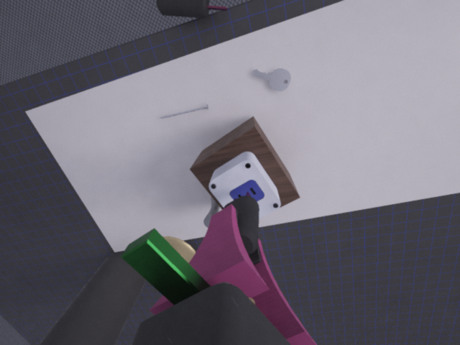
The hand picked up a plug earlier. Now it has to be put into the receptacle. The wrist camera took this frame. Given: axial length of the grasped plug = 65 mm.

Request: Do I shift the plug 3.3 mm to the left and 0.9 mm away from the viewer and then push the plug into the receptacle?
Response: No. That move goes the wrong way. Swing the plug's rear end 4° to the right and 4° away from the viewer, pivoting on its tip. Shift the plug 3.3 mm to the right and 0.9 mm away from the viewer. Then slide it straight in.
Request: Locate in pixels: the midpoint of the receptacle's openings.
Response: (246, 194)
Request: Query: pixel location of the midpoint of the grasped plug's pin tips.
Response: (243, 197)
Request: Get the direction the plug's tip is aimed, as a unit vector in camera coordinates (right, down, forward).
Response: [0.15, -0.33, 0.93]
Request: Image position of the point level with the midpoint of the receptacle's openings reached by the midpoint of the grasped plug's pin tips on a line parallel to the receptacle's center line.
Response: (243, 193)
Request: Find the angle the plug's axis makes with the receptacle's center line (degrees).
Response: 5°
